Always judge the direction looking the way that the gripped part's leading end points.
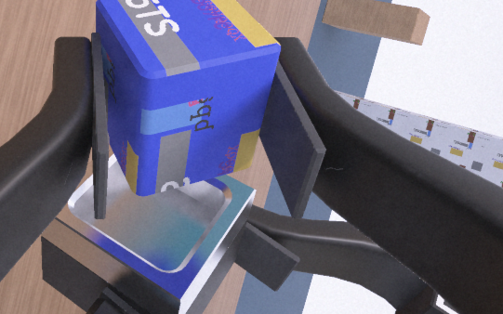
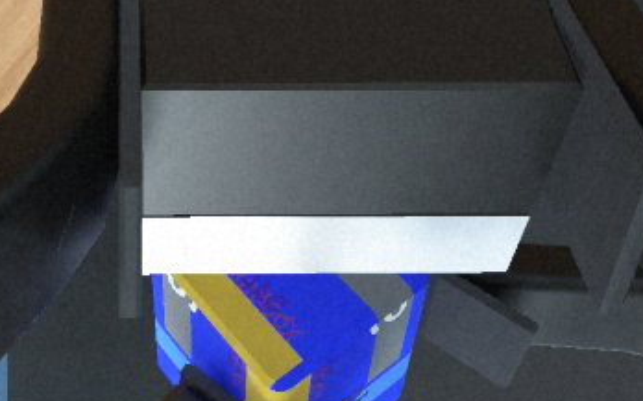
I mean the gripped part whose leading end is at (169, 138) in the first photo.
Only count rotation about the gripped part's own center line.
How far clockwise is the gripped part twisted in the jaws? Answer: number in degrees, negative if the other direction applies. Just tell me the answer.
-17

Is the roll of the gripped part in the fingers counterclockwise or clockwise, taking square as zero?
Counterclockwise
